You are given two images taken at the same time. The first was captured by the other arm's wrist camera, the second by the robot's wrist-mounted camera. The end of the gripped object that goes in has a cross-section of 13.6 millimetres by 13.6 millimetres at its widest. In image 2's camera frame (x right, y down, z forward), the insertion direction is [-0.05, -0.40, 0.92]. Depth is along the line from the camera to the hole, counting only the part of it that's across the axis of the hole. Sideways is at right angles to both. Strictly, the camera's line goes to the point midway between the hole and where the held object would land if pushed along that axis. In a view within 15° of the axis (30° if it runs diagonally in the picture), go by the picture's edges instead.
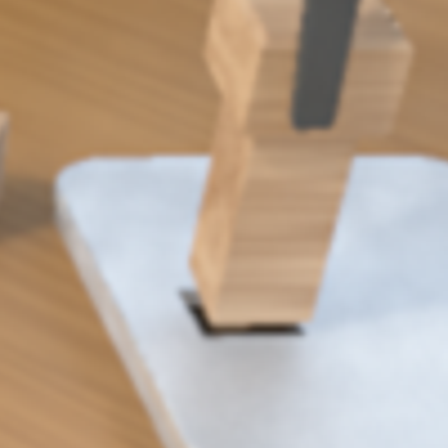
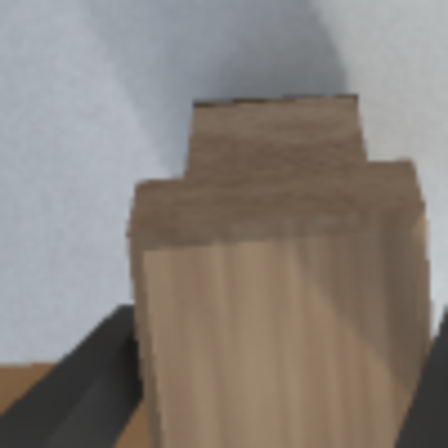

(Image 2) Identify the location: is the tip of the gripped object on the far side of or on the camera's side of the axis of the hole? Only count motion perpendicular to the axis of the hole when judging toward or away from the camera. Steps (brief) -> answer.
Image 2: tip at x=280, y=179, hole at x=280, y=177
Image 1: tip at x=248, y=293, hole at x=239, y=311
Let g be the gap along the axis, d the offset away from image 2's camera, and s the offset to the right in image 2
s ≈ 0.0 mm
In image 2 it looks 0.2 mm out along the axis: 0.32 g + 0.95 d = 0.2
In image 1 it looks 2.5 mm out along the axis: 0.89 g + 0.05 d - 0.44 s = 2.5
Solving: g = 2.9 mm, d = -0.7 mm
So: camera's side
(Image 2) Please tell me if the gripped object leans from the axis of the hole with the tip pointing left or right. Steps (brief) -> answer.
Tip at x=280, y=179
30 mm back along its center line: x=284, y=297
If it were straight, that would be at x=226, y=305
The difference has a component of 50.3 px right
At about 14.13 px/mm, that's 50.3 / 14.13 = 3.6 mm
Its rear end leans asin(3.6 / 30) = 7° that way, so its tip points left
So: left
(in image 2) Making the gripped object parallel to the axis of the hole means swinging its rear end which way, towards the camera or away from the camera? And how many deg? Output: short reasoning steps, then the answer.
Tip at x=280, y=179
30 mm back along its center line: x=284, y=297
If it were straight, that would be at x=226, y=305
The difference has a component of 28.5 px towards the camera
At about 13.19 px/mm, that's 28.5 / 13.19 = 2.2 mm
Its rear end leans asin(2.2 / 30) = 4° that way, so its tip points away from the camera
So: 4 degrees away
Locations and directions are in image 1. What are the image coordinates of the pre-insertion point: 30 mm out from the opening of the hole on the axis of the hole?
x=273, y=104
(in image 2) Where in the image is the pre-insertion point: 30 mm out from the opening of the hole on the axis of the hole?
x=228, y=300
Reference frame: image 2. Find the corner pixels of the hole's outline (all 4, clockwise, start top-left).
x=192, y=101, x=358, y=94, x=368, y=252, x=207, y=259
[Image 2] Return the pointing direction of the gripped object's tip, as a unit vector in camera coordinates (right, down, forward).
[-0.19, -0.38, 0.91]
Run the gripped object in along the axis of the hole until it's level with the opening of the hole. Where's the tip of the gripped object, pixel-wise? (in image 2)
x=284, y=170
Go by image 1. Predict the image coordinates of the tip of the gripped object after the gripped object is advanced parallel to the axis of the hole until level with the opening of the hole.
x=245, y=312
